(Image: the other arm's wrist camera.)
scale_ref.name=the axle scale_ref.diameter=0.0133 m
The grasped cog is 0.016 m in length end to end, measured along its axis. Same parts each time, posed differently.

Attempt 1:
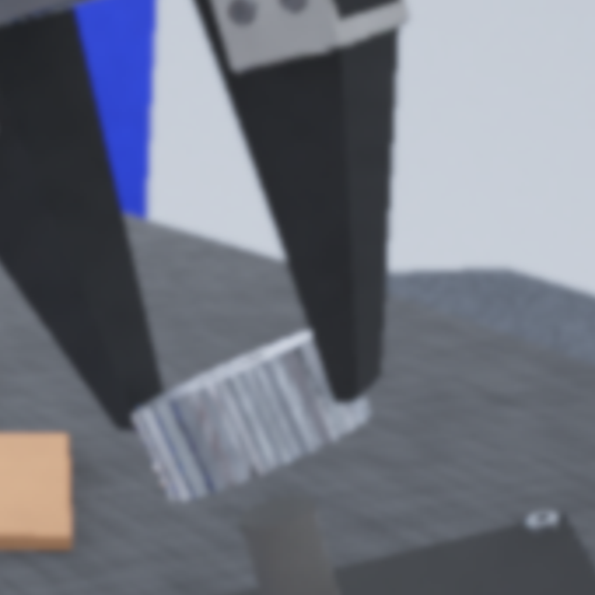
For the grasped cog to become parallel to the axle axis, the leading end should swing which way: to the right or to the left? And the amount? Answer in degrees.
8 deg left

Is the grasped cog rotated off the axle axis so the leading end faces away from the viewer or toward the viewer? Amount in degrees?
10 deg toward

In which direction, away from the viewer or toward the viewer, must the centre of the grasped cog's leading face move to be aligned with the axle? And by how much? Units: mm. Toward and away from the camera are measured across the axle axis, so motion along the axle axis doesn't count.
1.0 mm toward

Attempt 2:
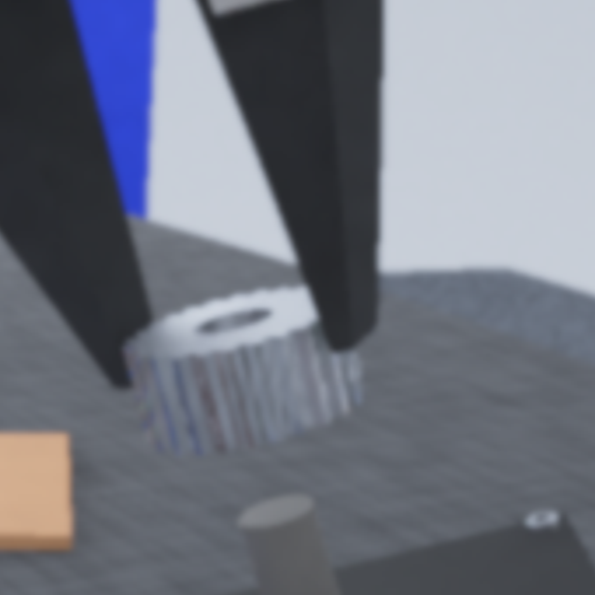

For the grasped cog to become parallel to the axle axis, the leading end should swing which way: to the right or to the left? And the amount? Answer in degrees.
2 deg right

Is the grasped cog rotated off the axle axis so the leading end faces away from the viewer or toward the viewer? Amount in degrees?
1 deg away

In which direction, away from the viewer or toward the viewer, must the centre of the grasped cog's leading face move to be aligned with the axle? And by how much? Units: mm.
1.9 mm toward

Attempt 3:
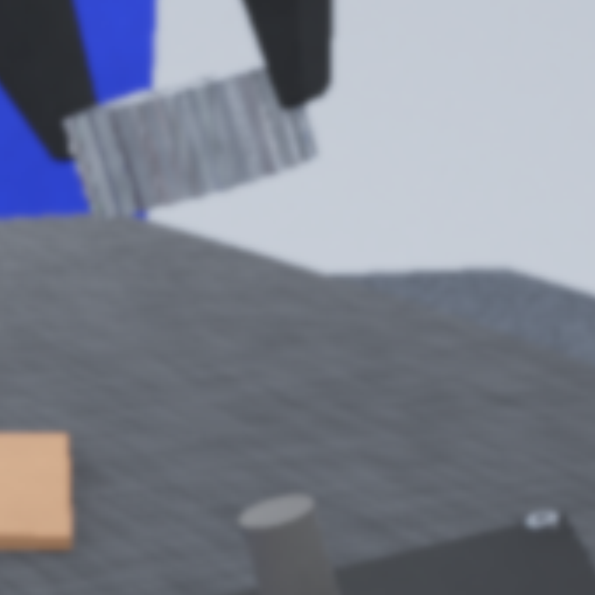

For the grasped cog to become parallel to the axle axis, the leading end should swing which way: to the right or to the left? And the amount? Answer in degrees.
0 deg

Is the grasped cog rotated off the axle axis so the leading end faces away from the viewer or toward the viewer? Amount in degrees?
0 deg

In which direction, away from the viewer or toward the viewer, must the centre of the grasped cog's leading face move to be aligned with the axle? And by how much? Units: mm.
2.0 mm away

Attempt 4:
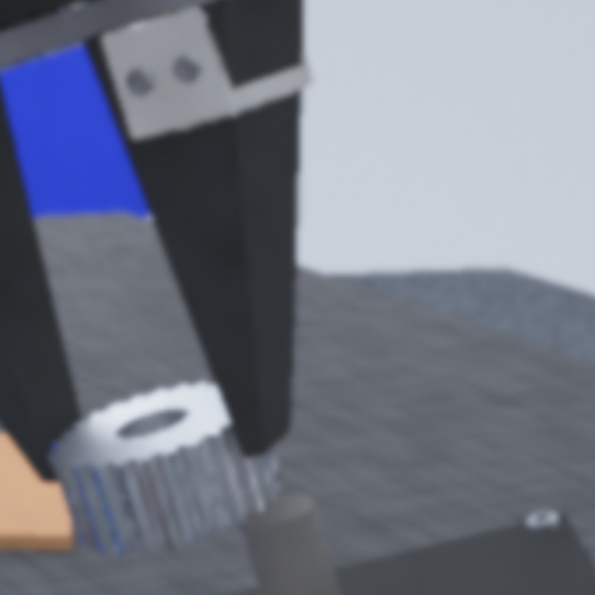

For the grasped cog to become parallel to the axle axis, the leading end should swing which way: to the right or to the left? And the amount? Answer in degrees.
0 deg

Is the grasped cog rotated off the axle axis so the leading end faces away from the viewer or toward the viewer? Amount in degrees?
2 deg away

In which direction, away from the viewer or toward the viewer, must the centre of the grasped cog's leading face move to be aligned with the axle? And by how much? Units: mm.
9.7 mm toward

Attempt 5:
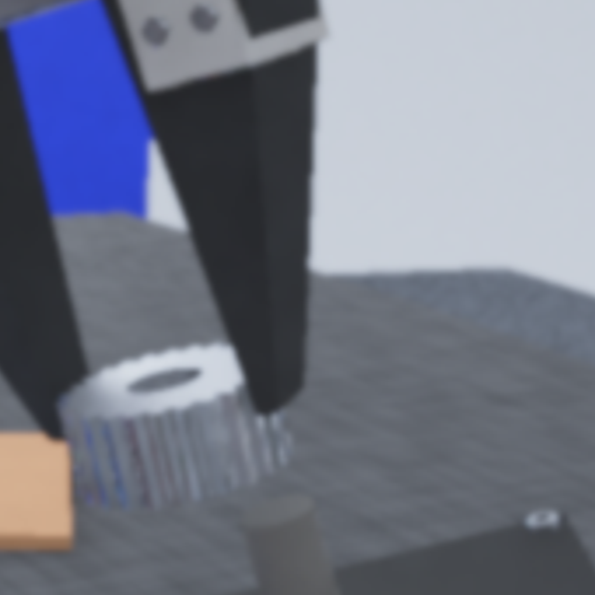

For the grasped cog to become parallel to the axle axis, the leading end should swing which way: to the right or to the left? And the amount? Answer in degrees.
4 deg right

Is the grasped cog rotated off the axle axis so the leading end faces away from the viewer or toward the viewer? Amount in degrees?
2 deg away

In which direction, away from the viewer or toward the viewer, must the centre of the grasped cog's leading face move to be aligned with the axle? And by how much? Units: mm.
7.5 mm toward

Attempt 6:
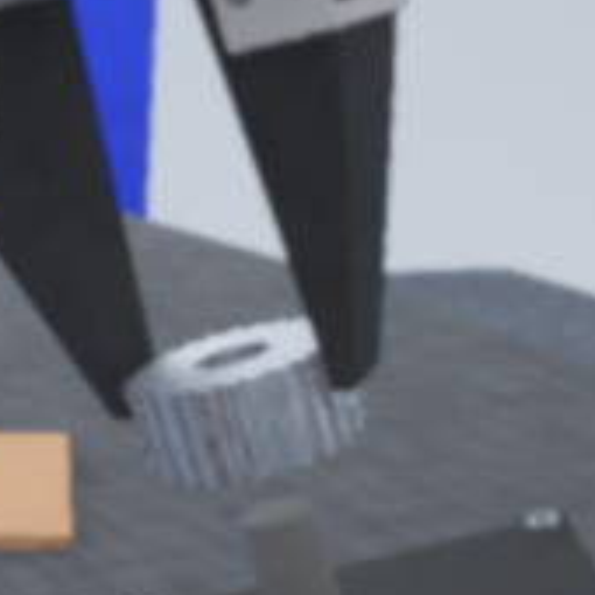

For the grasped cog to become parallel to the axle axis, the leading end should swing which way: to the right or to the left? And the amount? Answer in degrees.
0 deg

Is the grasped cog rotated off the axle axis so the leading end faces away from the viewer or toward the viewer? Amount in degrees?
0 deg

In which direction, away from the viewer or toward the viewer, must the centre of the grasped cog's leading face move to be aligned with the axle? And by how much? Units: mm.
0.0 mm

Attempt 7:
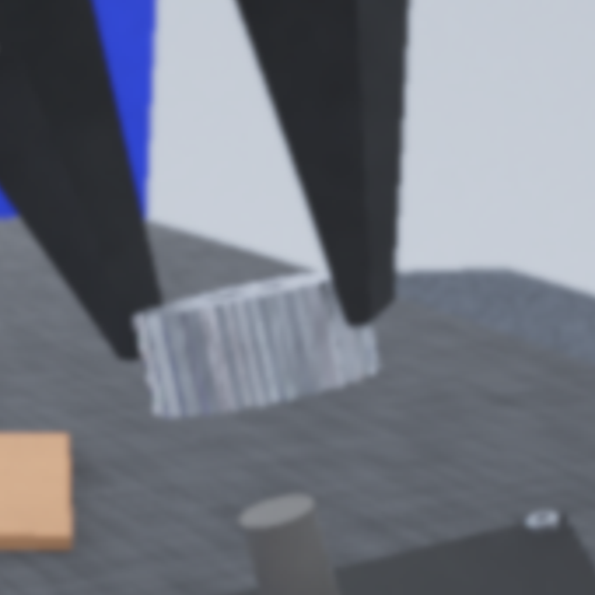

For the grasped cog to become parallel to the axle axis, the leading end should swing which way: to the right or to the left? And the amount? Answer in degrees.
4 deg right

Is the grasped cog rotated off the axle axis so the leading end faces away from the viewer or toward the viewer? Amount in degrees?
7 deg toward

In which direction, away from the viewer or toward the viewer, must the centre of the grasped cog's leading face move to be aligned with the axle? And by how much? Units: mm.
4.8 mm away
